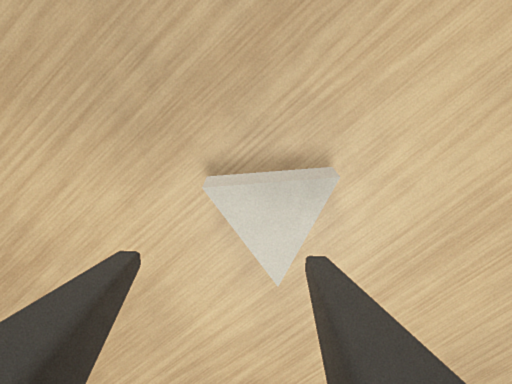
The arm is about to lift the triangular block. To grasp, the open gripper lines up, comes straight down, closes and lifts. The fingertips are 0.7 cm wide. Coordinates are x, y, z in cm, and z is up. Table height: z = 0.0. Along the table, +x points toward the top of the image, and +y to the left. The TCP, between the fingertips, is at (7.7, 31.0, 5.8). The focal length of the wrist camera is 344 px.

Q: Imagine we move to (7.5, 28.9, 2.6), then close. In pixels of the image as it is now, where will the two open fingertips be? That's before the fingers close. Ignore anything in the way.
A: (208, 226) and (342, 230)

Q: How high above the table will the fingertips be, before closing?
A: 2.6 cm

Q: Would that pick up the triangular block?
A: No
